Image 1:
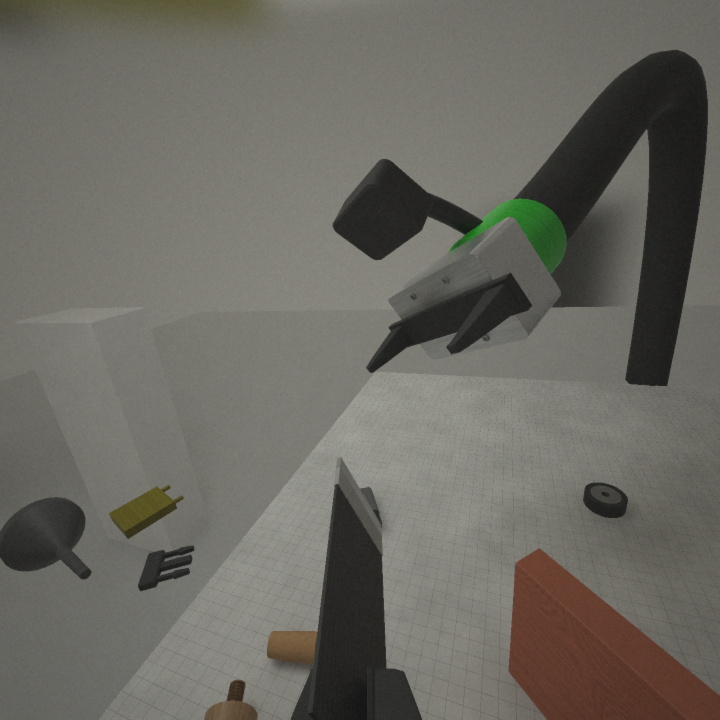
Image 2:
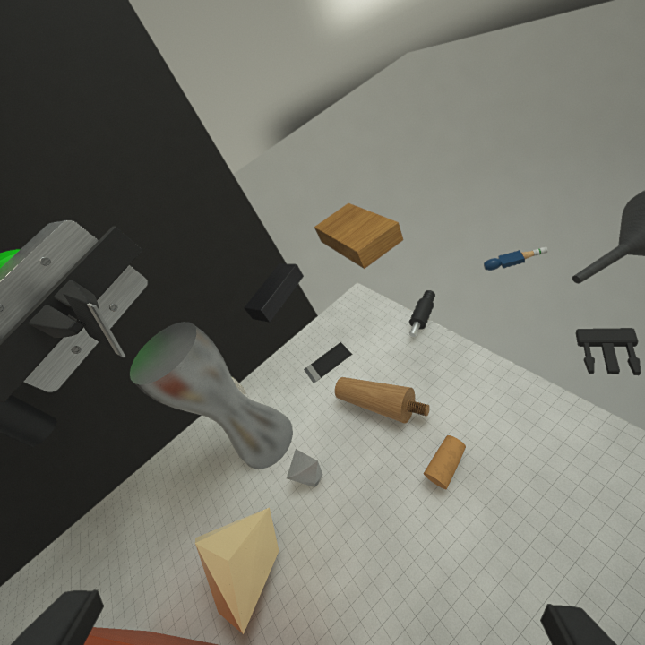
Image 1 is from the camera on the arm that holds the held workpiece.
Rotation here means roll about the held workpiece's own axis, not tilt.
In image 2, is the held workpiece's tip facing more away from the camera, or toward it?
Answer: Toward
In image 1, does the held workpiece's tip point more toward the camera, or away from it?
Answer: Away
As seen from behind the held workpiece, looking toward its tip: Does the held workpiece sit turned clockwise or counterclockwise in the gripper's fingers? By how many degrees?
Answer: 26 degrees counterclockwise
